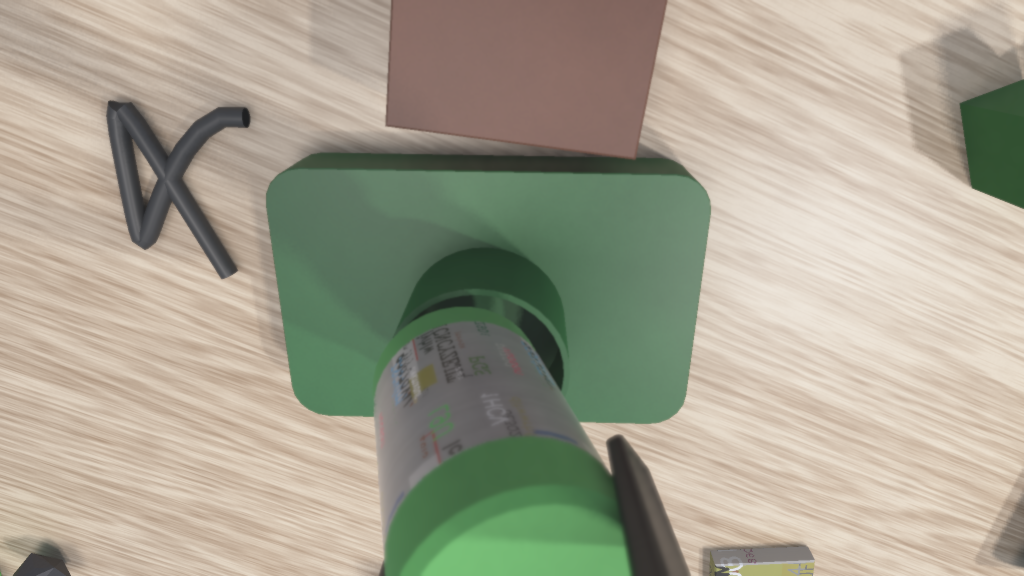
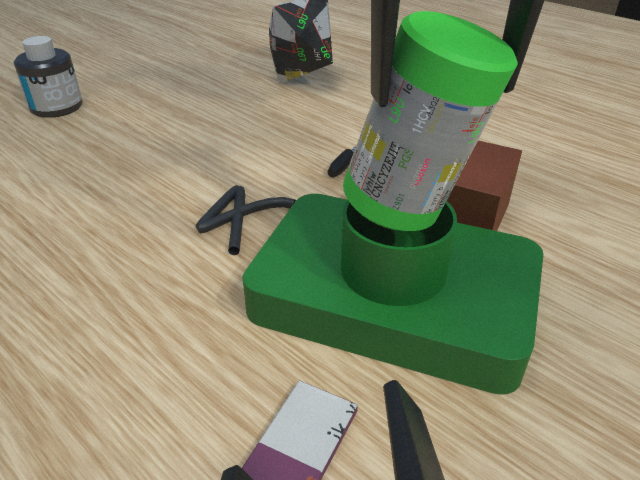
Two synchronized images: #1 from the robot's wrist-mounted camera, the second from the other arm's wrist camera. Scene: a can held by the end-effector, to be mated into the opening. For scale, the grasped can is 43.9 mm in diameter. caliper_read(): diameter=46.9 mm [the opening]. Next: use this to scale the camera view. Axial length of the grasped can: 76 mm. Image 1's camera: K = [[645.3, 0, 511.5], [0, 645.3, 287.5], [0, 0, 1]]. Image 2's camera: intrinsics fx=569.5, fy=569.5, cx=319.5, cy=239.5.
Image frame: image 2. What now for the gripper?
Swing the can's back end 15 degrees left, pivoting on its leading end. Shift the can 5 mm right and 2 mm to the near side. Then push it straight in.
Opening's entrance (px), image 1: (478, 373)
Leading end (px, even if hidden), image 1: (456, 380)
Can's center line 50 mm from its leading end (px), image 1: (496, 502)
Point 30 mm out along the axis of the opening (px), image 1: (468, 440)
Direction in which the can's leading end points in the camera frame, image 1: [-0.23, -0.34, 0.91]
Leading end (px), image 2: (389, 200)
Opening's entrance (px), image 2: (399, 214)
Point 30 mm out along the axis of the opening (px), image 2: (406, 154)
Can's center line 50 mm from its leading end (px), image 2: (433, 100)
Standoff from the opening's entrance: 5 mm
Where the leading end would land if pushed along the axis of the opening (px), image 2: (388, 210)
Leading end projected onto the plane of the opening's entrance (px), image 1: (458, 370)
